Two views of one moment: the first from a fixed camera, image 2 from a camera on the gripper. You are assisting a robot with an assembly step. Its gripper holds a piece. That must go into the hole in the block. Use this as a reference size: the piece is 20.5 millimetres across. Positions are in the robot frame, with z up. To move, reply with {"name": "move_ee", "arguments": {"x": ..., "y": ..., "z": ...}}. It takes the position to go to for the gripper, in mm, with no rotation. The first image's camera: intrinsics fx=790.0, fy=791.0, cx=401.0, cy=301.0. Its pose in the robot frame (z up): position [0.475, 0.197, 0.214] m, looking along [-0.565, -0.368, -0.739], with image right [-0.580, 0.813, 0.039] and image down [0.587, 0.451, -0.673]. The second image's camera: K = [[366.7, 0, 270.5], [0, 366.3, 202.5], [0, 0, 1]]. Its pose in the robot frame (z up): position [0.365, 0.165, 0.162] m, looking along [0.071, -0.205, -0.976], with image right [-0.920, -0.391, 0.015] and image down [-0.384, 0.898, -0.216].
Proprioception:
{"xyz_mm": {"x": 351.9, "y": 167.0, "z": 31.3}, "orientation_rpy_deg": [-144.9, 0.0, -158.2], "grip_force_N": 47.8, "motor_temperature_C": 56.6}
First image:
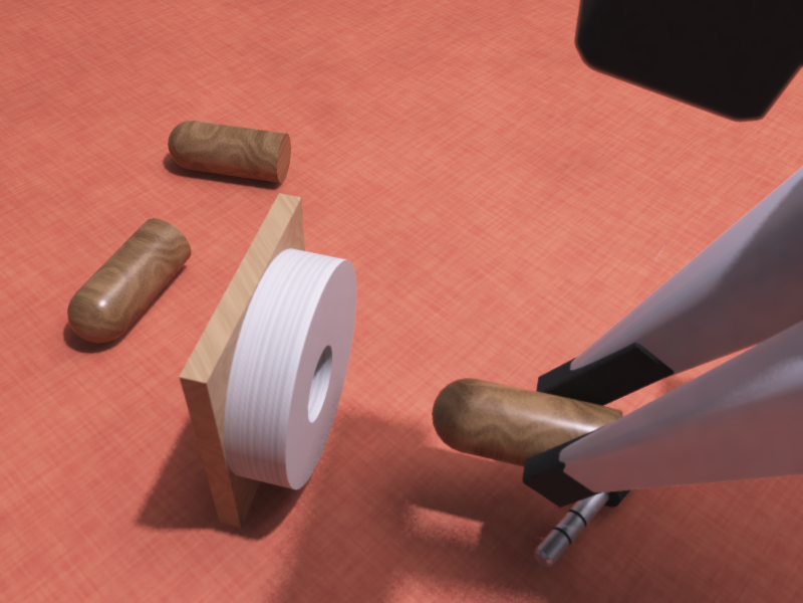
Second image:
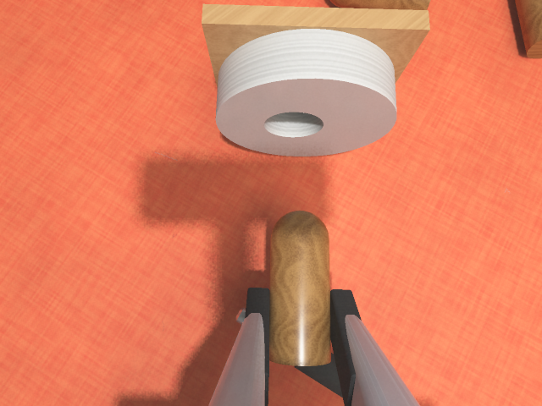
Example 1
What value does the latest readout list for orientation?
[-144.9, 0.0, -158.2]
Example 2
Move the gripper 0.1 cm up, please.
{"name": "move_ee", "arguments": {"x": 351.9, "y": 167.0, "z": 32.3}}
